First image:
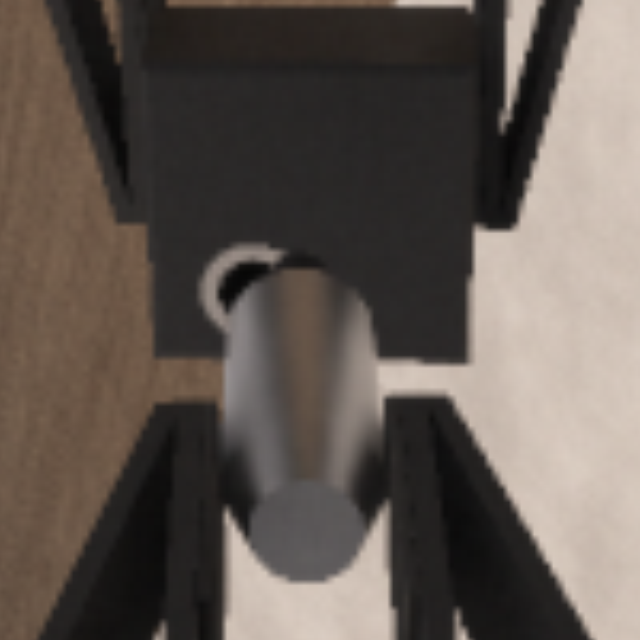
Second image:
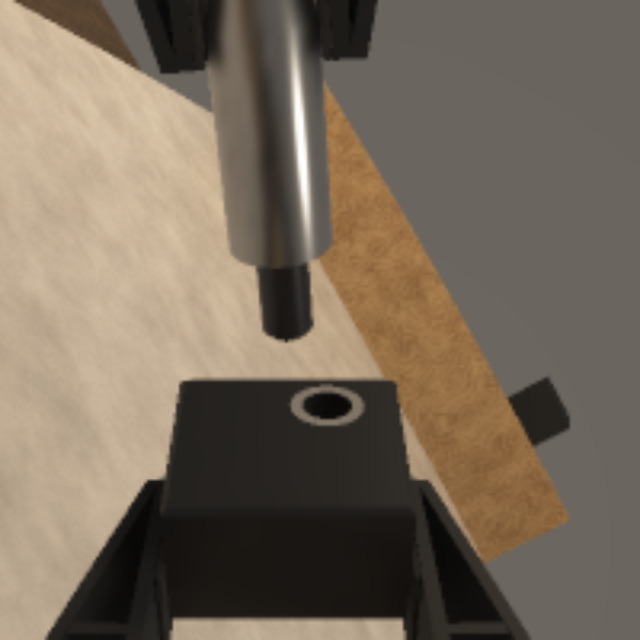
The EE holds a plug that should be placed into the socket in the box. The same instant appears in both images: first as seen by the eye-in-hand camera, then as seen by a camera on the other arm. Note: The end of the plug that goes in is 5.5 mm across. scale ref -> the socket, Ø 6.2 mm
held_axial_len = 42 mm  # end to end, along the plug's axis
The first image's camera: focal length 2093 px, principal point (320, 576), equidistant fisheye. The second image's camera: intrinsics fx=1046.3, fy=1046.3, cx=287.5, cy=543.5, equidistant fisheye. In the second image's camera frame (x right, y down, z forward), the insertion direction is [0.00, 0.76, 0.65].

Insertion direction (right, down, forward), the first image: [0.05, -0.55, 0.84]
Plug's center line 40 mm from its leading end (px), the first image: (305, 519)

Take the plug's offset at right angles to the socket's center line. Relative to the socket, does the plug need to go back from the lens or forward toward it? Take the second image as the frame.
Back from the lens, 8 mm.

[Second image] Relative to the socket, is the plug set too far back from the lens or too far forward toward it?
Too far forward toward the lens, 8 mm.

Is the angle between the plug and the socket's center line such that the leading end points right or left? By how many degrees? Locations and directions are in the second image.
Right, 4°

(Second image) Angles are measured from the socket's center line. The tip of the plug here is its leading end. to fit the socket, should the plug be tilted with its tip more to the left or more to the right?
left
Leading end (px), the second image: (288, 331)
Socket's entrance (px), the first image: (253, 292)
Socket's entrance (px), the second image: (327, 405)
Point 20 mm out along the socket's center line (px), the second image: (330, 256)
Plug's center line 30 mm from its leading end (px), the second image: (265, 68)
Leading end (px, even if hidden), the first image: (298, 282)
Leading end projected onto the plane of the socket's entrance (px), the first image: (308, 209)
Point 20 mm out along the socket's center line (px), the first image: (233, 403)

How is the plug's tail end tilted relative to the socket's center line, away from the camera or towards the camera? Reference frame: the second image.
Towards
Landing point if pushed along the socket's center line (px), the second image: (288, 441)

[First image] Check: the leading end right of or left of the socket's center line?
Right

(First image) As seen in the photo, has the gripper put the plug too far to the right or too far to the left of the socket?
It has put it too far to the right.

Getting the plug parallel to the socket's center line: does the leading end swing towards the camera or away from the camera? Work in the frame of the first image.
Towards
